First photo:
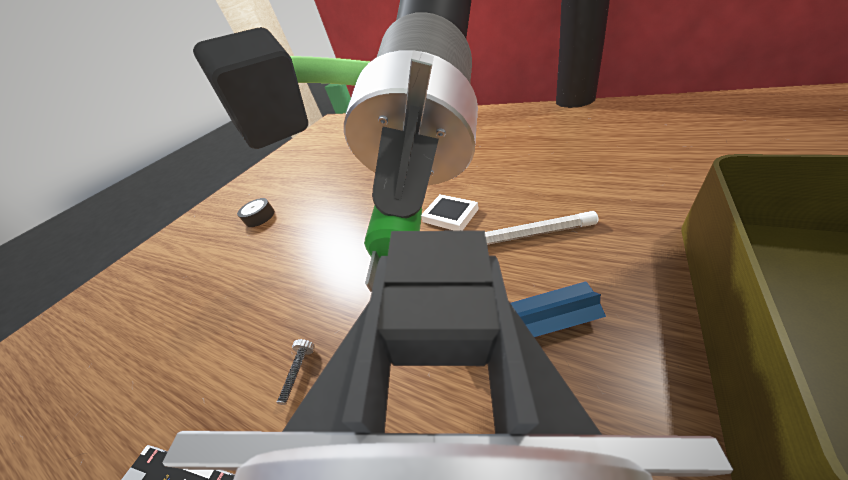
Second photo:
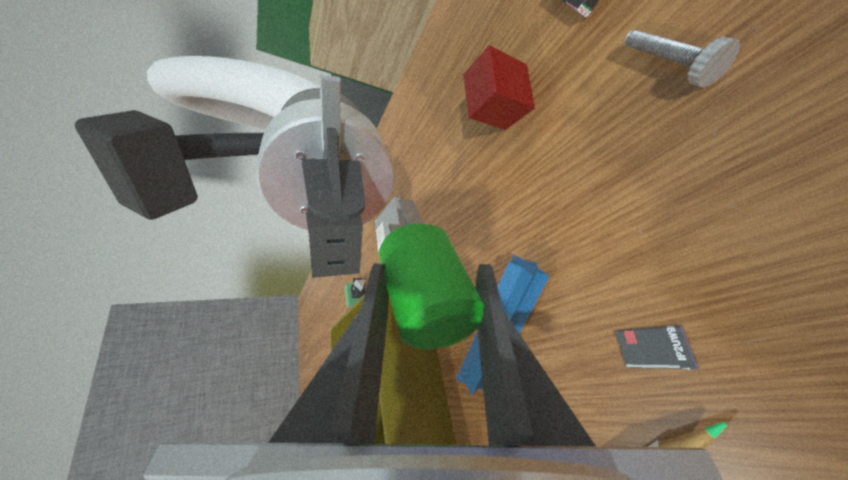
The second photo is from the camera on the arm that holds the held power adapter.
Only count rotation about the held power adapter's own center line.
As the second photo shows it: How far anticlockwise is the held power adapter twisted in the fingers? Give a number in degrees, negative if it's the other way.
-23
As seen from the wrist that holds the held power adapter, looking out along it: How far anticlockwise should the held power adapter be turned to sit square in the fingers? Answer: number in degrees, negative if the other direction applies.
23
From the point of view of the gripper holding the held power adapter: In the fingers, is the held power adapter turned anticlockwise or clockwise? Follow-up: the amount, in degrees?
23° clockwise
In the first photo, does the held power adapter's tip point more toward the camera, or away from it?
toward
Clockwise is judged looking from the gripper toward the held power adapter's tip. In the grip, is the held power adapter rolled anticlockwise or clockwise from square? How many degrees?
23° clockwise
